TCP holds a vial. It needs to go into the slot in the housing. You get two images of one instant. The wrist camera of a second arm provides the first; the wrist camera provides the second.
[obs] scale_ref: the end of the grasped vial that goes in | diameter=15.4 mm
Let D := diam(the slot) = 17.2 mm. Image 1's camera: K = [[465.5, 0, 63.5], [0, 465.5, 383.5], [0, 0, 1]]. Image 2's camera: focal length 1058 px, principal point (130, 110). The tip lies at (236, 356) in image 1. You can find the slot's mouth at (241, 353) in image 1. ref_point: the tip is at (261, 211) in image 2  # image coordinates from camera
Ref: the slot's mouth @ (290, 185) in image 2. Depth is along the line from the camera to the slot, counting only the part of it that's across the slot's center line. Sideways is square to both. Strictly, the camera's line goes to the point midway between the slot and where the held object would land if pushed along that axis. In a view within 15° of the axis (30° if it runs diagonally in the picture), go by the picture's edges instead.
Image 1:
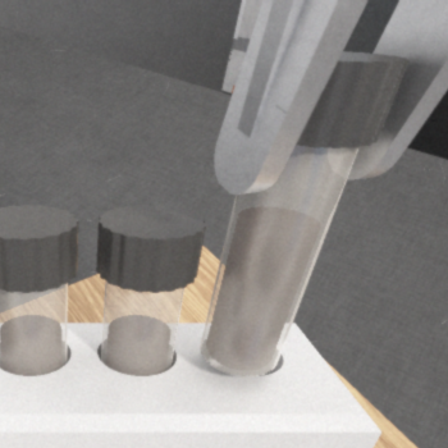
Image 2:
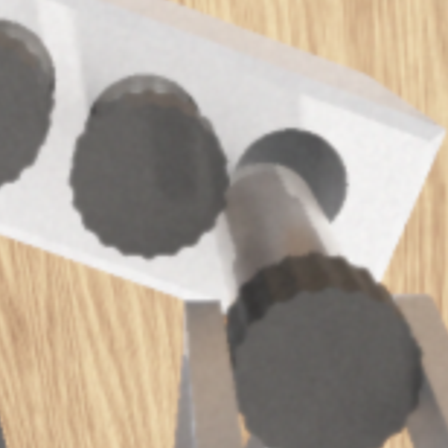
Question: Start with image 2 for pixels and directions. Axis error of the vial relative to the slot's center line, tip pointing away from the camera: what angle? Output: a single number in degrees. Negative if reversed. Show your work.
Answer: If it were straight, the vial would be seen about 18° from end-on
It's seen about 20° from end-on
Its rear end leans 20 - 18 = 2° farther from the camera, so its tip points closer to the camera
Answer: -2
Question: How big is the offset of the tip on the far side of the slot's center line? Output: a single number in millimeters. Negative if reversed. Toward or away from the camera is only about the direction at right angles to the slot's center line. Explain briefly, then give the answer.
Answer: Image 2: tip at (261, 211), slot at (290, 185)
Image 1: tip at (236, 356), slot at (241, 353)
Let g be the gap along the axis, d the offset away from image 2's camera, and s the offset to the right in image 2
s ≈ -5.5 mm
In image 2 it looks 1.2 mm out along the axis: 0.3 g + 0.95 d + 0.06 s = 1.2
In image 1 it looks -0.9 mm out along the axis: 0.86 g - 0.15 d + 0.49 s = -0.9
Solving: g = 2.2 mm, d = 0.9 mm
Answer: 0.9
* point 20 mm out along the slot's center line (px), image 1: (265, 265)
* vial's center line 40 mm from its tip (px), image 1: (302, 142)
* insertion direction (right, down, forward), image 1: [0.00, 0.80, 0.60]
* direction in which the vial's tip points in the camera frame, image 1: [-0.02, 0.77, 0.63]
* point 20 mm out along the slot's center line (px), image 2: (314, 225)
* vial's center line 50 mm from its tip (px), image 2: (325, 374)
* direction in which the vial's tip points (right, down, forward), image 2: [-0.01, -0.23, 0.97]
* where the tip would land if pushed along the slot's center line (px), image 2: (259, 207)
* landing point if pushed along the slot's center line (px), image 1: (234, 365)
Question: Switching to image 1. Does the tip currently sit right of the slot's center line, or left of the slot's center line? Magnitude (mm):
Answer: left, 0.8 mm
